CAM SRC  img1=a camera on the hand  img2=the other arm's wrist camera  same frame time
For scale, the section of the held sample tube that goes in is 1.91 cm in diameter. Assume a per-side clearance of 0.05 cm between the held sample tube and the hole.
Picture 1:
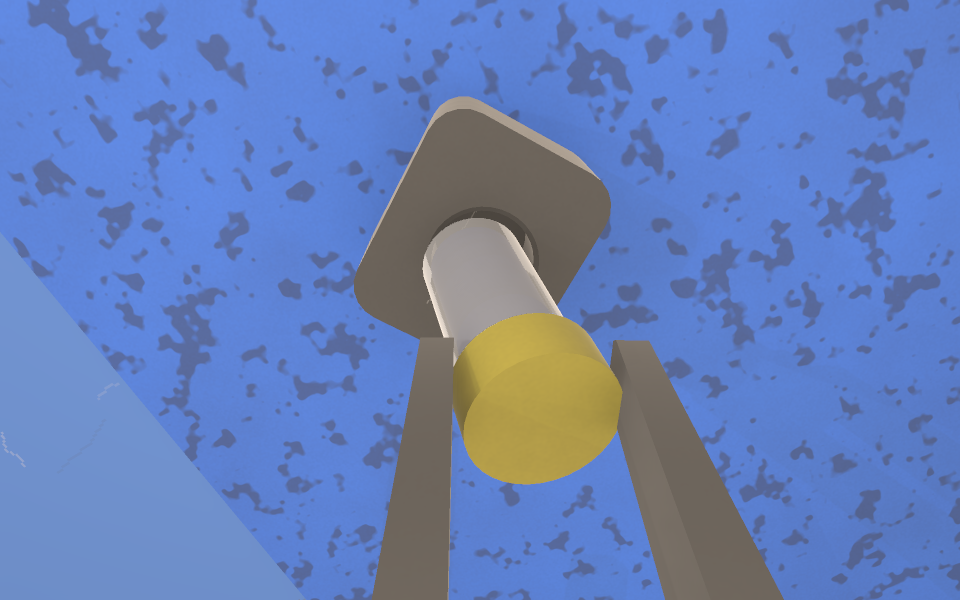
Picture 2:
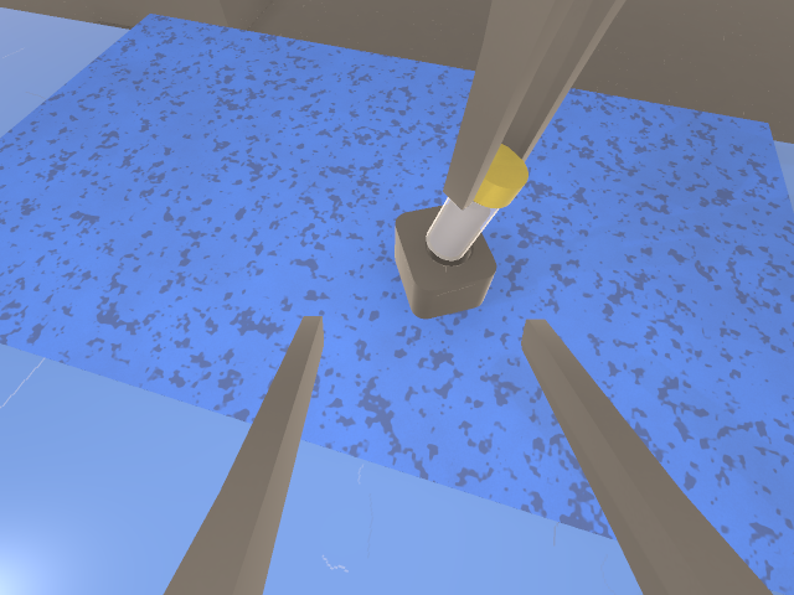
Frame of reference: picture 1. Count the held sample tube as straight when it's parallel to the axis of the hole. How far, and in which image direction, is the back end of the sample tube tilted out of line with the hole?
10.8° to the right

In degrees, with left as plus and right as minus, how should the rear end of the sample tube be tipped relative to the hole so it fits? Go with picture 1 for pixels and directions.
+10.8°

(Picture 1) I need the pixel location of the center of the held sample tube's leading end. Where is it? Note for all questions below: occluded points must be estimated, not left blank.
(471, 261)

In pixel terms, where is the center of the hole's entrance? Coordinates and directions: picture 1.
(482, 262)

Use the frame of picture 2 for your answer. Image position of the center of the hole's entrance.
(449, 246)

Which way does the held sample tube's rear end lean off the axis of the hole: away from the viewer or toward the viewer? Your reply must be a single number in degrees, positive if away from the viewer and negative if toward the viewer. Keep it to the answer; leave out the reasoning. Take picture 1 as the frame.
12.0

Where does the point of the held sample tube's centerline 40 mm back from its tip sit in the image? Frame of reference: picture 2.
(488, 179)

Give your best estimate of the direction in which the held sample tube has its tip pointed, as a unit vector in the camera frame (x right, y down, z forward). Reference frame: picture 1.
[-0.22, -0.50, 0.84]

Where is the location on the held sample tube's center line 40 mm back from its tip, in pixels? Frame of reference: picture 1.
(529, 387)

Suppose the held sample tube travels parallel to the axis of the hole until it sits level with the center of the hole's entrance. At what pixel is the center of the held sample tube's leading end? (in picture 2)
(444, 248)

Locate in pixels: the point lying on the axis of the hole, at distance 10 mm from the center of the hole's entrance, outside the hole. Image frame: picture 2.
(452, 232)

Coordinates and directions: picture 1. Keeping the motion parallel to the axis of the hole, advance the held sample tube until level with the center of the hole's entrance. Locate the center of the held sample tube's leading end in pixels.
(471, 257)

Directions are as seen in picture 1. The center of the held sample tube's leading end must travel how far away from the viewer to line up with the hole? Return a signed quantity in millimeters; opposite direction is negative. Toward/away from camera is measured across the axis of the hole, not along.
1

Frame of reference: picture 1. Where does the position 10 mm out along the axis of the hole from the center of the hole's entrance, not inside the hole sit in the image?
(484, 278)

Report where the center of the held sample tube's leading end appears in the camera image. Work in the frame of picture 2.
(445, 244)
